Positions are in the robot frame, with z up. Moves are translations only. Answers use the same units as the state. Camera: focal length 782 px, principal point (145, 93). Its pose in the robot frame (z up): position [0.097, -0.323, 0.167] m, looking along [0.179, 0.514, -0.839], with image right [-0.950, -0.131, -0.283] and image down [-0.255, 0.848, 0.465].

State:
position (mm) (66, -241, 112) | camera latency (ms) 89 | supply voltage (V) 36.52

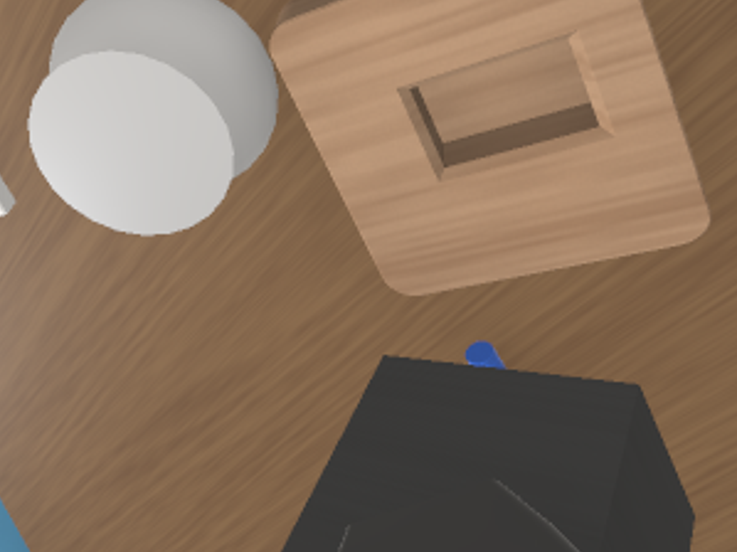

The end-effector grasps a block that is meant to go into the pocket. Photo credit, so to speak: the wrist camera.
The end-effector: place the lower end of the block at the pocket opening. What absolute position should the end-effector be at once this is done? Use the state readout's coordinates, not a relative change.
(62, -243, 33)

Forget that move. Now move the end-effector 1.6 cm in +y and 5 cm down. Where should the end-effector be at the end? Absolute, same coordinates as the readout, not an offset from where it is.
(66, -225, 62)
